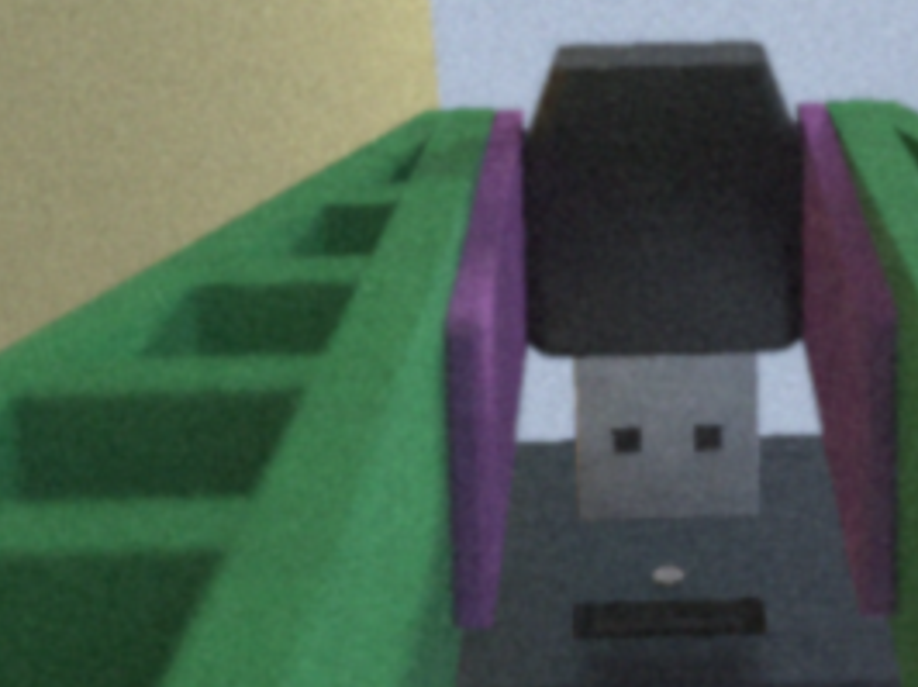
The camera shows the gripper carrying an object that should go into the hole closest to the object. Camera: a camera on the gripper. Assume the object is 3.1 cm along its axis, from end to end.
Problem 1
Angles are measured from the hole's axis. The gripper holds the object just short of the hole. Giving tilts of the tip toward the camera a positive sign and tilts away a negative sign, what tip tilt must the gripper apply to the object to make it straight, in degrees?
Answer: +3°
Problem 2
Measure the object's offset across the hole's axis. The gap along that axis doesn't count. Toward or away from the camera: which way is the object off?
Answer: Away from the camera
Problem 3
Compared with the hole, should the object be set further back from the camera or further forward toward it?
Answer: Further forward
